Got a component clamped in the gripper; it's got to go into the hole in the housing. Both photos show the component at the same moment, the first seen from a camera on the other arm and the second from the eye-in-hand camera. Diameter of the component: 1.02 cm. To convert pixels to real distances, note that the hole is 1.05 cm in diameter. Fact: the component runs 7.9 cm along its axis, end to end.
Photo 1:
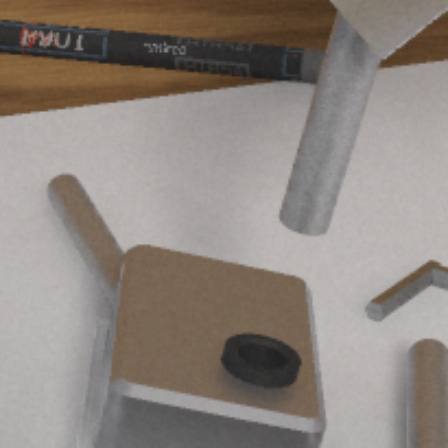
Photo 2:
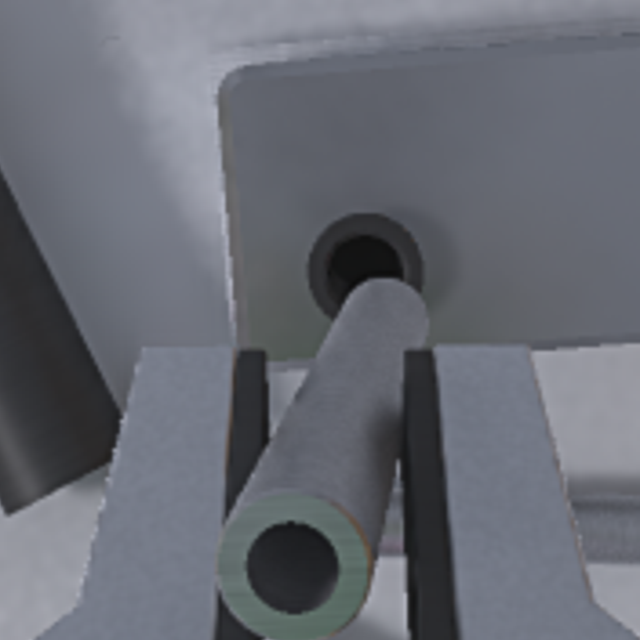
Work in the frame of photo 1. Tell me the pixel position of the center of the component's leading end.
[303, 221]
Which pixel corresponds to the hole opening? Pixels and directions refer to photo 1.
[263, 353]
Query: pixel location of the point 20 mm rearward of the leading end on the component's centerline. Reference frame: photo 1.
[330, 133]
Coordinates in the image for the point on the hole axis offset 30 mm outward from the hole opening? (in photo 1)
[299, 221]
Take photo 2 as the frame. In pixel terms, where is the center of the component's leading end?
[384, 321]
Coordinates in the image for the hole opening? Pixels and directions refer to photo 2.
[365, 273]
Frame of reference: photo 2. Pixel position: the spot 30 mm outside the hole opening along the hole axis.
[371, 314]
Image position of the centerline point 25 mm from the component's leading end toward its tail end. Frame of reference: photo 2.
[366, 370]
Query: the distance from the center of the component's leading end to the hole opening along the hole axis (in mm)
29.6
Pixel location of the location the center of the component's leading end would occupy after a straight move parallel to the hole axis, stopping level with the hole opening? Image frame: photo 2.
[377, 279]
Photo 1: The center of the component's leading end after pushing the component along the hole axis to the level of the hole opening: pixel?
[267, 350]
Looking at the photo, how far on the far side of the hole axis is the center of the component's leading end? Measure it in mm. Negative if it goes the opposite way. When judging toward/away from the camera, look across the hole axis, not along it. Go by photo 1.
1.6
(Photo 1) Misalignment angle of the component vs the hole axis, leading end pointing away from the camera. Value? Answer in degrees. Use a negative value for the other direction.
6
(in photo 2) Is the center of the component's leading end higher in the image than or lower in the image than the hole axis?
lower
